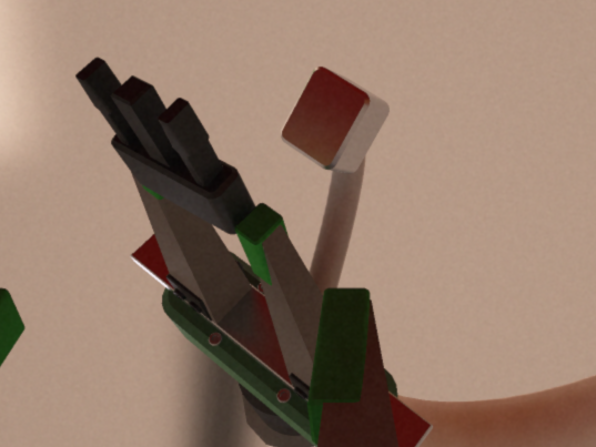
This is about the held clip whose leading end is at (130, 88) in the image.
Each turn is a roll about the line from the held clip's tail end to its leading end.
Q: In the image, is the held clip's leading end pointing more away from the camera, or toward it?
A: Toward

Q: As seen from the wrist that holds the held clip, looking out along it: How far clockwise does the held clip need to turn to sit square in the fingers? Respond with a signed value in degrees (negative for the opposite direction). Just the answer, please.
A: -5

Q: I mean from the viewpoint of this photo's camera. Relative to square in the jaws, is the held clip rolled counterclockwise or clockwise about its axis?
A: Counterclockwise
